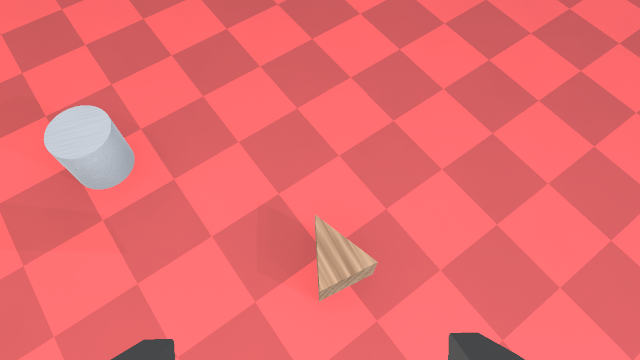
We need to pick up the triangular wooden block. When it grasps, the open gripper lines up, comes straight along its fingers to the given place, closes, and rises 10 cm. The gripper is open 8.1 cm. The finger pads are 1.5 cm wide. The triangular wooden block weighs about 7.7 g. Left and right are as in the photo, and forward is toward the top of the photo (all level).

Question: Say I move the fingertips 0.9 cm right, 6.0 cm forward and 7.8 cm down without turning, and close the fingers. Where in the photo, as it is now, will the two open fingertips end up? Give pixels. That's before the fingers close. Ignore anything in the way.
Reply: (254, 252) and (409, 250)

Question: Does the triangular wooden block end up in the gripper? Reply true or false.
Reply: true

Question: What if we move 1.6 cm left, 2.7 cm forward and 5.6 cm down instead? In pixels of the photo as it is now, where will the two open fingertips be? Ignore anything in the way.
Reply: (184, 306) and (369, 302)

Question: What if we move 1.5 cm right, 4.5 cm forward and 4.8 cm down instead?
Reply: (256, 261) and (438, 258)

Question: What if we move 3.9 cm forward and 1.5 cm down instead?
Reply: (203, 251) and (422, 247)

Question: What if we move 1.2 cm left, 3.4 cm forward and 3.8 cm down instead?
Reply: (183, 280) and (381, 277)
